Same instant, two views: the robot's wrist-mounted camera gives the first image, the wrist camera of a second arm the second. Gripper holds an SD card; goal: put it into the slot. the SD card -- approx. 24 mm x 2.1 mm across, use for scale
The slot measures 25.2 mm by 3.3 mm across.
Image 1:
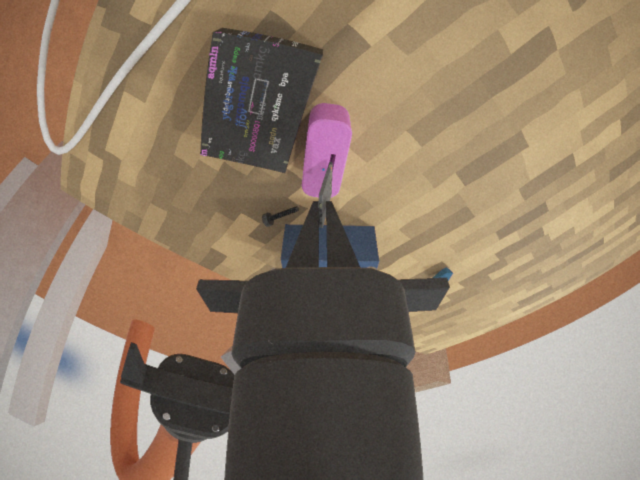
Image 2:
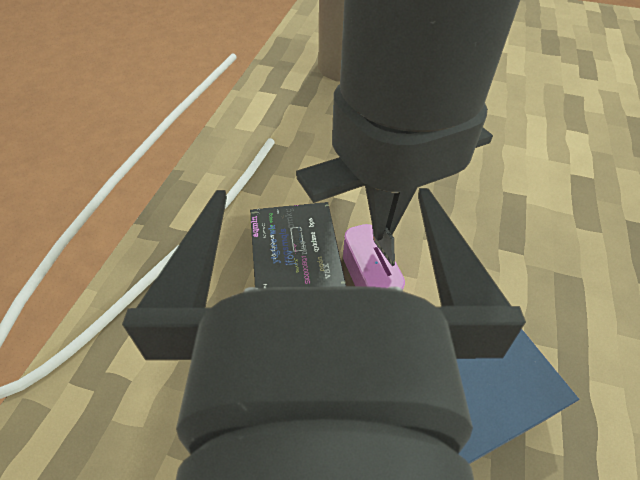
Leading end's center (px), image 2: (383,253)
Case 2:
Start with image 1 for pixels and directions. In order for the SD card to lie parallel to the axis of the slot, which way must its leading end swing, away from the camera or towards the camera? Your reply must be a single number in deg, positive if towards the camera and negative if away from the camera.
2
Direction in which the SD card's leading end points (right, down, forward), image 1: [0.20, -0.73, 0.65]
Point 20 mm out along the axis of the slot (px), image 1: (330,189)
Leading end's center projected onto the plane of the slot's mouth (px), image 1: (330,169)
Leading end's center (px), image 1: (330,178)
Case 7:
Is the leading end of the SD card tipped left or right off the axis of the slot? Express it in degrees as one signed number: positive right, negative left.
10
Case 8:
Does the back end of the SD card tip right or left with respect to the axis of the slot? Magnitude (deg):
Left, 10°
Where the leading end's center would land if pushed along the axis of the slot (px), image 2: (382,260)
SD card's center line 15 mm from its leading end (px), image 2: (383,240)
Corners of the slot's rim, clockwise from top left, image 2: (373,247), (377,246), (392,275), (387,276)
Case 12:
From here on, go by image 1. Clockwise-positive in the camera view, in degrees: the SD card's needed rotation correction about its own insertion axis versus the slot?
8°
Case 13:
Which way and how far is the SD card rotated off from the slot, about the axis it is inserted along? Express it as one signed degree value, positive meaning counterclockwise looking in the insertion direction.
+8°
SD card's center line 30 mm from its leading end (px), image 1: (321,210)
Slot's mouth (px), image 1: (330,170)
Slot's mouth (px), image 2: (382,261)
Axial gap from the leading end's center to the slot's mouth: 9 mm
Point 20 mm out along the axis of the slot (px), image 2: (386,243)
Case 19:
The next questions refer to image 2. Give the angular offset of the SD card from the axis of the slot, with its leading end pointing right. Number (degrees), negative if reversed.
9
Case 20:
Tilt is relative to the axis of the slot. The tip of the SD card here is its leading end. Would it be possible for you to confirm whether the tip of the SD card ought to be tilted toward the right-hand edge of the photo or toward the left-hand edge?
It ought to be tilted toward the left-hand edge.
